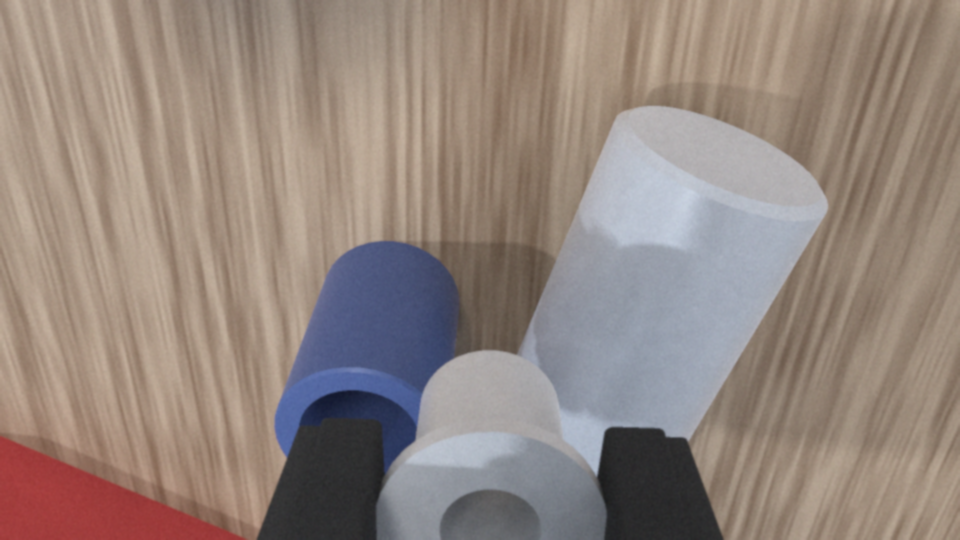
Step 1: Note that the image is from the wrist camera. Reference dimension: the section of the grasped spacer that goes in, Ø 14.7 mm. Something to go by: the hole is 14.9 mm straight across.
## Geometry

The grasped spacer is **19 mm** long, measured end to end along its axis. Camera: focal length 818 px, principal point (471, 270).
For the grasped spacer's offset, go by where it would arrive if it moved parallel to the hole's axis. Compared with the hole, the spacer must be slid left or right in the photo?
Left

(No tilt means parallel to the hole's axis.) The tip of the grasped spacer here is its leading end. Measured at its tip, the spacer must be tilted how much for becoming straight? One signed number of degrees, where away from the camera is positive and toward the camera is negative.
-10°

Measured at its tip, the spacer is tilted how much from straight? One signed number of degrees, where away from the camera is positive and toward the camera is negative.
+10°

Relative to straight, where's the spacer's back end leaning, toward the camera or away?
It's leaning toward the camera.

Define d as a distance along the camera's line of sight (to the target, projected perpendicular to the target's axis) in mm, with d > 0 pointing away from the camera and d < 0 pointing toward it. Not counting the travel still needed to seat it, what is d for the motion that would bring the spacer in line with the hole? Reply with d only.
14

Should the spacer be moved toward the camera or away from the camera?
away from the camera
